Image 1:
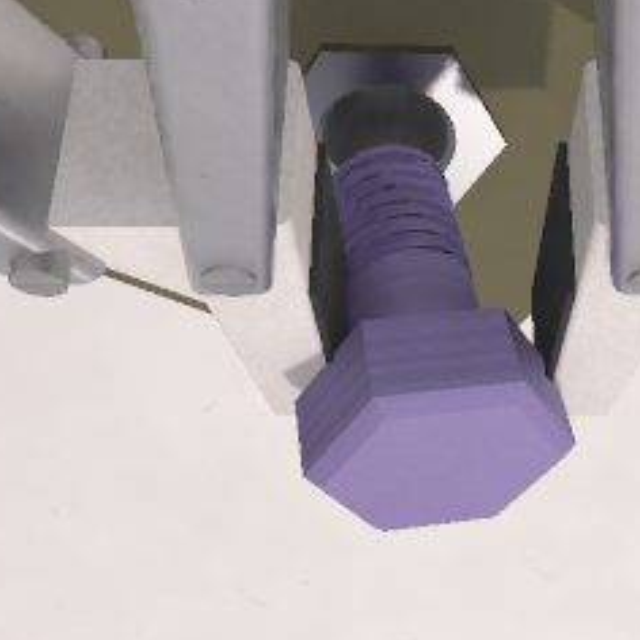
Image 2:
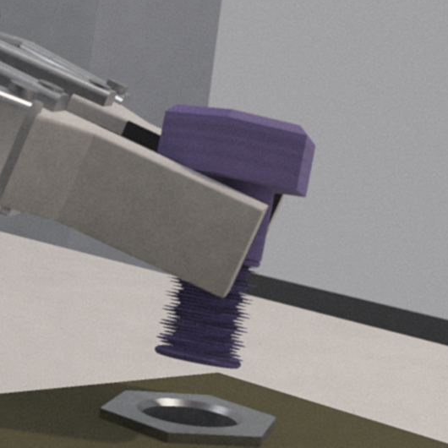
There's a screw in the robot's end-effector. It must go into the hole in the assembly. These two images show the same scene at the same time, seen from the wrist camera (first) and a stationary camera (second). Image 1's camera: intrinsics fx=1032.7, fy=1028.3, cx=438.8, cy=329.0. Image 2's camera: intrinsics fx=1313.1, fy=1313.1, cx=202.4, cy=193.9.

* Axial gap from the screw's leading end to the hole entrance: 9.3 mm
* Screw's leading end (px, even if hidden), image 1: [386, 188]
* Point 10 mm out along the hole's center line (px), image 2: [197, 356]
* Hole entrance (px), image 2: [190, 412]
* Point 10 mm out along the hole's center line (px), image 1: [386, 192]
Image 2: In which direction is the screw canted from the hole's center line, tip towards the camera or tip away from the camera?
Towards
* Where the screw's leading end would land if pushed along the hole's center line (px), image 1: [385, 143]
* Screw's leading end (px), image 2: [197, 360]
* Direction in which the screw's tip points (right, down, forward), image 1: [-0.17, -0.77, 0.62]
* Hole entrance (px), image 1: [385, 143]
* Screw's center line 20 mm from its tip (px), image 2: [218, 247]
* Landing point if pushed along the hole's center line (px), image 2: [190, 412]
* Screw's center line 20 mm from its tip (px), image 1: [410, 305]
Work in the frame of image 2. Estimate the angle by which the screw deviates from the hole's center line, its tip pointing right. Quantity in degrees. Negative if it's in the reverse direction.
-4
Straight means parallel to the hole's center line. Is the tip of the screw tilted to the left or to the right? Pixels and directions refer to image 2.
The tip is tilted to the left.
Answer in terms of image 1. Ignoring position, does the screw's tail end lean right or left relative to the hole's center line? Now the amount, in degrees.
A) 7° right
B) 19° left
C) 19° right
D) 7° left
A
